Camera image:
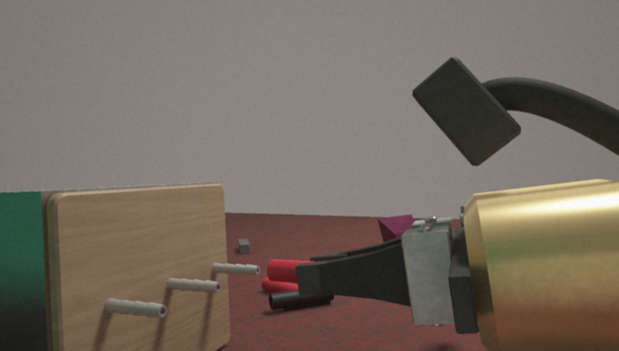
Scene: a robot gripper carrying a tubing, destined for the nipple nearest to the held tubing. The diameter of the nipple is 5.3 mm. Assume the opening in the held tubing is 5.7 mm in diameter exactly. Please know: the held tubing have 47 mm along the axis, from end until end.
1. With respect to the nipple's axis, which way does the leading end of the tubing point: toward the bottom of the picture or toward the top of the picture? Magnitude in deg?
0.5° up
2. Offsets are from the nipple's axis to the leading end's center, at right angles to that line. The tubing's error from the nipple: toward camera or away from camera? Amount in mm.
Toward camera, 2 mm.
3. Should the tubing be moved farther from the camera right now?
Yes
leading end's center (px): [272, 270]
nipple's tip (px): [257, 270]
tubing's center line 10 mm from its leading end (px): [290, 271]
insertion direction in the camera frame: [-0.92, 0.04, 0.40]
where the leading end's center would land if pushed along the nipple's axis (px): [256, 269]
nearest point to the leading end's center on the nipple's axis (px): [273, 271]
